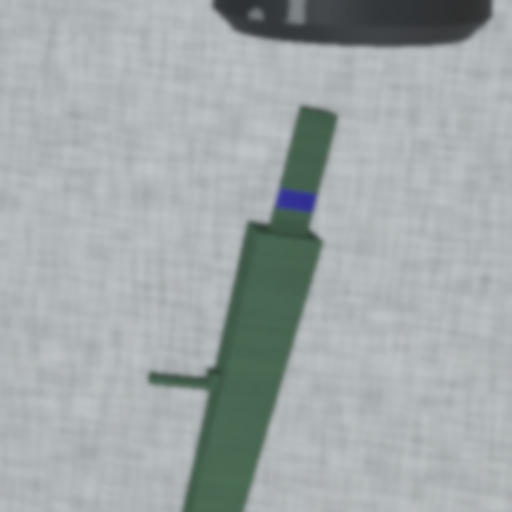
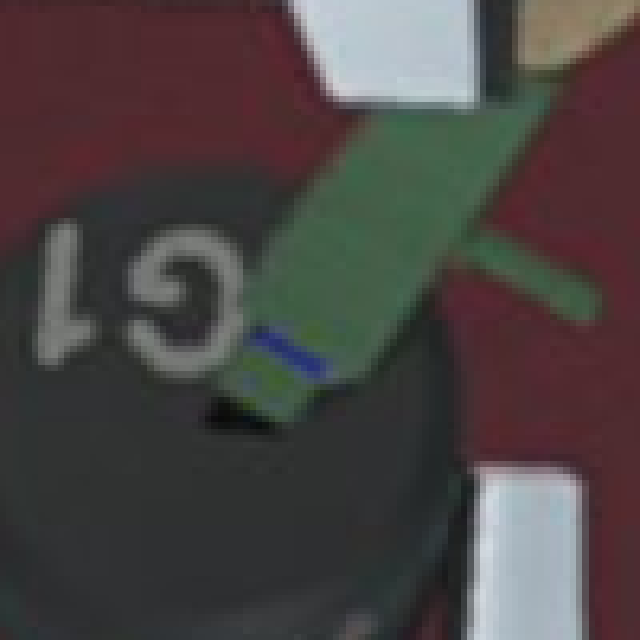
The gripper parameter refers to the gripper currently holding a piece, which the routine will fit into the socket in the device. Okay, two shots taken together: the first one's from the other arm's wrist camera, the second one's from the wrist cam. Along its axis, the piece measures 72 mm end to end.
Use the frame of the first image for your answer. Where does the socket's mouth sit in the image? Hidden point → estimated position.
(326, 32)
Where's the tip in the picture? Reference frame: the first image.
(317, 109)
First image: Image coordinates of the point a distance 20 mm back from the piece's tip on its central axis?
(267, 299)
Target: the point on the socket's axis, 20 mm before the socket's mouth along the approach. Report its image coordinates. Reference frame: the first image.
(319, 228)
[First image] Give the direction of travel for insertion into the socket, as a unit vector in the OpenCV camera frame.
[0.04, -1.00, -0.03]
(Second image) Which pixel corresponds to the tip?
(256, 391)
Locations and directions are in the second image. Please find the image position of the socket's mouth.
(245, 413)
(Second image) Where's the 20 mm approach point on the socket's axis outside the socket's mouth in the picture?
(244, 290)
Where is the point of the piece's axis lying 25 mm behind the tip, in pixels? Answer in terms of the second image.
(374, 227)
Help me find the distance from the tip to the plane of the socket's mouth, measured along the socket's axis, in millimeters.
7.7 mm
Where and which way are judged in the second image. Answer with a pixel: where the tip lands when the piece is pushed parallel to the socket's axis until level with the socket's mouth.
(256, 435)
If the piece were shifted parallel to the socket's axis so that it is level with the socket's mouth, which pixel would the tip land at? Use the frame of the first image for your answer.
(319, 33)
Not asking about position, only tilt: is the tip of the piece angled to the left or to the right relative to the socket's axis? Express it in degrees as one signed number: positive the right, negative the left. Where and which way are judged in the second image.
-12.6
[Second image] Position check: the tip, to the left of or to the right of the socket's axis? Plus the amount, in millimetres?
Right, 0.6 mm
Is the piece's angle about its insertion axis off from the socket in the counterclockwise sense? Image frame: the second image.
No.
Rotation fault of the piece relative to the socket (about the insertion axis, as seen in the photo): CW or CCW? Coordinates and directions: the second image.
CW
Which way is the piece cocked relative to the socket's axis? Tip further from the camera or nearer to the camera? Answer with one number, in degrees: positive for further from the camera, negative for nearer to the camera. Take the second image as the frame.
-0.1
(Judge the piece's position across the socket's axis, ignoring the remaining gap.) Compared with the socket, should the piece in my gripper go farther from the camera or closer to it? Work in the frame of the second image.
It should go farther from the camera.
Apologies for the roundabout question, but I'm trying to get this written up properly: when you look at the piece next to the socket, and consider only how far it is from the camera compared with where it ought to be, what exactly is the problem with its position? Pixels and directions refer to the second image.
It's too close to the camera
